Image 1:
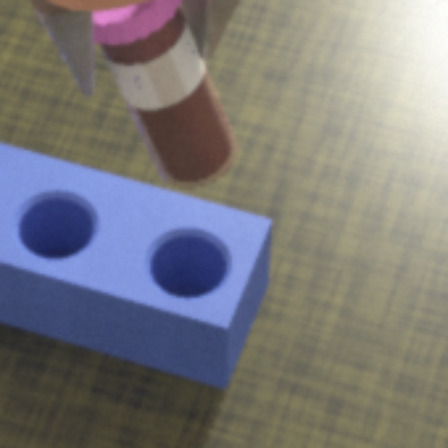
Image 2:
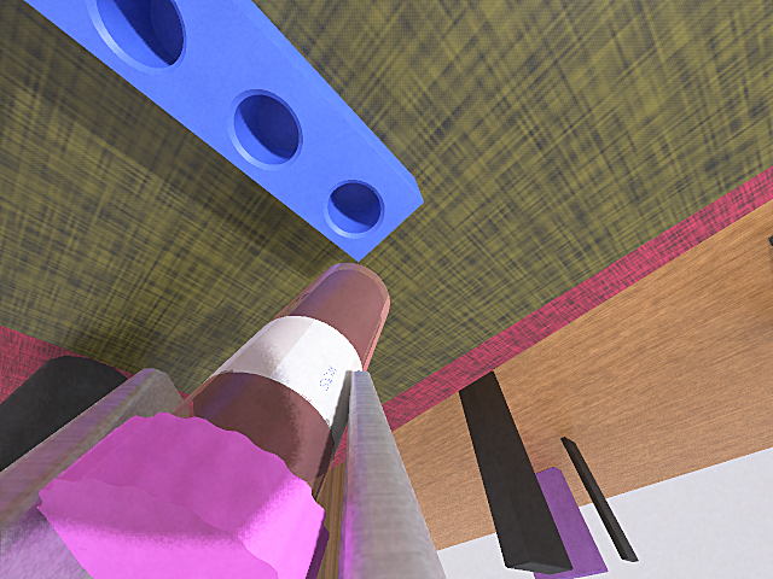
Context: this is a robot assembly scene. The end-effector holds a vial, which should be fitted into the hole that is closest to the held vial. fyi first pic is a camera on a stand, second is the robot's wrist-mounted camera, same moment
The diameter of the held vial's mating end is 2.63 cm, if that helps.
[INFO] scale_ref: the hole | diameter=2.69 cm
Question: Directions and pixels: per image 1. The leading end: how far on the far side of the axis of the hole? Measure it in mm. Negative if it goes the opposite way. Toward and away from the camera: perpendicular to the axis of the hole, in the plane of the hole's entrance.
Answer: -3.9
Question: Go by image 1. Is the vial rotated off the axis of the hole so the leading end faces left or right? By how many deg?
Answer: Right, 17°
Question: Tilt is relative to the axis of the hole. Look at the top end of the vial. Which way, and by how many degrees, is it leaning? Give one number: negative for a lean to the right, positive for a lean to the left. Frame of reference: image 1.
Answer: +17°
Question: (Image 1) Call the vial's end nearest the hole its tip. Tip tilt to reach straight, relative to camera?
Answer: 7° away from the camera.
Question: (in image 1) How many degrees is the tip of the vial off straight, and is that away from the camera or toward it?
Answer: 7°, toward the camera
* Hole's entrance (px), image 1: [188, 263]
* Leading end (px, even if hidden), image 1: [199, 159]
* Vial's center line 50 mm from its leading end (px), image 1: [148, 44]
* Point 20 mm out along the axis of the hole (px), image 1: [187, 229]
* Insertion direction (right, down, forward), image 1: [0.00, 0.51, 0.86]
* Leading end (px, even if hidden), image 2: [352, 298]
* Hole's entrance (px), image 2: [354, 211]
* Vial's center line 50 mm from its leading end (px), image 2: [276, 412]
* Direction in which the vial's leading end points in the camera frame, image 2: [0.18, -0.40, 0.90]
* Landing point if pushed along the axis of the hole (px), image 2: [358, 220]
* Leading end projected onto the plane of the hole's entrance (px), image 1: [199, 272]
